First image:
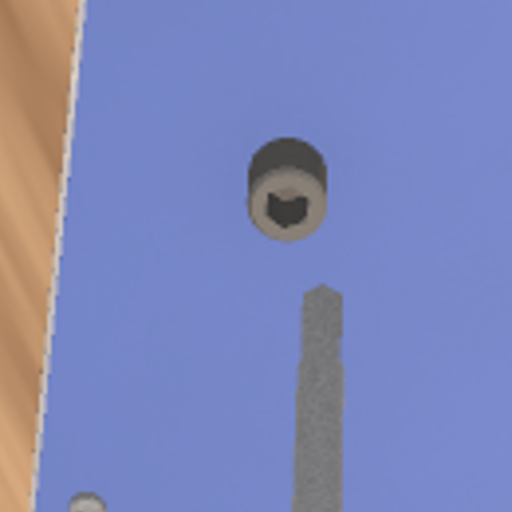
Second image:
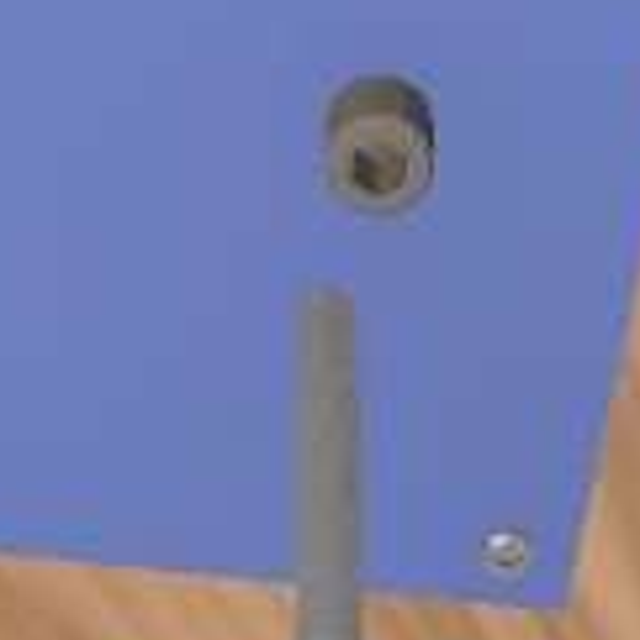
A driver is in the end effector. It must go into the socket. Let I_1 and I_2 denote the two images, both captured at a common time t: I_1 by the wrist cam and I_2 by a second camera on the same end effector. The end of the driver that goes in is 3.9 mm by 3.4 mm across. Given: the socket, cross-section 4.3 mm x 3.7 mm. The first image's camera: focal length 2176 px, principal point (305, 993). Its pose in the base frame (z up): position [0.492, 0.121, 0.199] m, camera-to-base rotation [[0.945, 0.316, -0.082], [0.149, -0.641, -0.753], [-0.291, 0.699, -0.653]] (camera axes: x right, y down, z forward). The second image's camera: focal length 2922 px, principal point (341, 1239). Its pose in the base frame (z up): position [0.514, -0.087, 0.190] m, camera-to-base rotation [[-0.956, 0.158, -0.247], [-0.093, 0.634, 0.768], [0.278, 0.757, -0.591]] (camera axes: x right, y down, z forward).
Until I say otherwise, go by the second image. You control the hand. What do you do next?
Roll the driver 9° clockwise, as seen from its back end. Move the driver 3.2 mm to the right and 0.7 mm toward the viewer. Then slide it straight in.
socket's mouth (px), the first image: (287, 207)
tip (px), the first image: (322, 302)
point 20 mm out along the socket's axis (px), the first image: (283, 333)
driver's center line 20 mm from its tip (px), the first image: (318, 443)
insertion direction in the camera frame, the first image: [0.01, -0.77, 0.64]
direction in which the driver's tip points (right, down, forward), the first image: [0.02, -0.77, 0.64]
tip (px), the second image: (329, 312)
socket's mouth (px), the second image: (379, 168)
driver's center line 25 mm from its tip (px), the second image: (329, 549)
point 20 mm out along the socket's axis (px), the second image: (379, 335)
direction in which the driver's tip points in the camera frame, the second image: [0.00, -0.76, 0.65]
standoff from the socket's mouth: 16.2 mm
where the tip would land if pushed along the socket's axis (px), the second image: (331, 178)
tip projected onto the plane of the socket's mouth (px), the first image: (322, 202)
